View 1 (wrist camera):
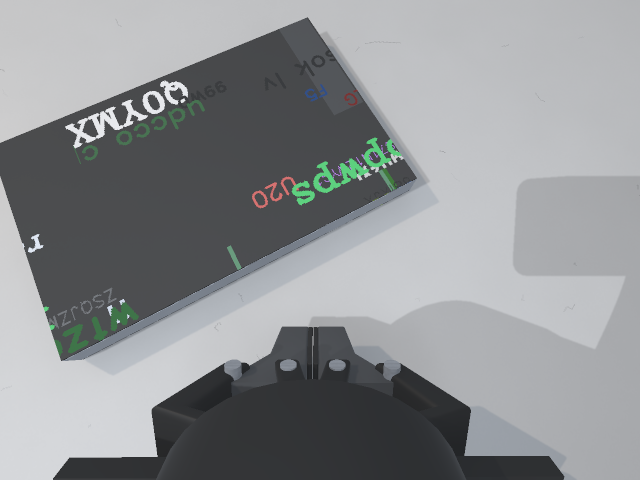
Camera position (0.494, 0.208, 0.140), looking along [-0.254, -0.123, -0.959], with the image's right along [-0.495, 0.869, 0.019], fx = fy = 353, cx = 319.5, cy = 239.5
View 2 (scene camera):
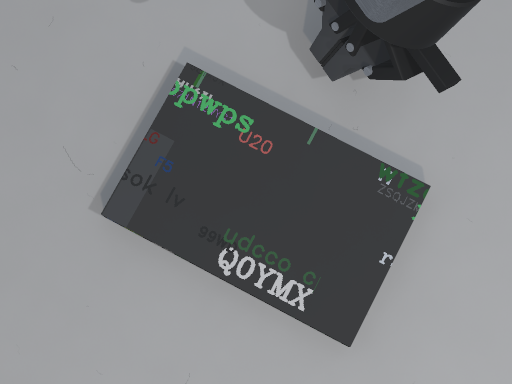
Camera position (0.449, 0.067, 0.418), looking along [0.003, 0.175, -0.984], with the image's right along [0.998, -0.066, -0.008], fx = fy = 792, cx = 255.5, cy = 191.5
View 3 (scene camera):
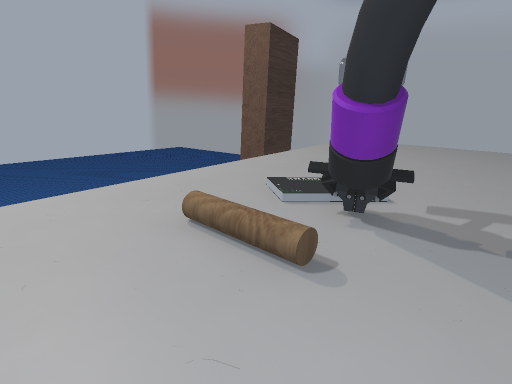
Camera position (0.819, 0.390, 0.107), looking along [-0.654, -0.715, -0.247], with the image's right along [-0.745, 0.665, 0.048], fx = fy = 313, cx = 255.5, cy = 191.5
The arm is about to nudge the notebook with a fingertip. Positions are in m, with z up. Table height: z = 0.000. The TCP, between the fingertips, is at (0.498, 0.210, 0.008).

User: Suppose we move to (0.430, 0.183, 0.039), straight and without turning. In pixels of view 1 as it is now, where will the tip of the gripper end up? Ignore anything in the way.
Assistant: (345, 131)

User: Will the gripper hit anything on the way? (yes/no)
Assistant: no

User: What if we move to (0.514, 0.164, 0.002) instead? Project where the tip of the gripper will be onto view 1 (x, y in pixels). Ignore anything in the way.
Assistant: (185, 332)

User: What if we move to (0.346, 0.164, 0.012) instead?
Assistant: (390, 10)
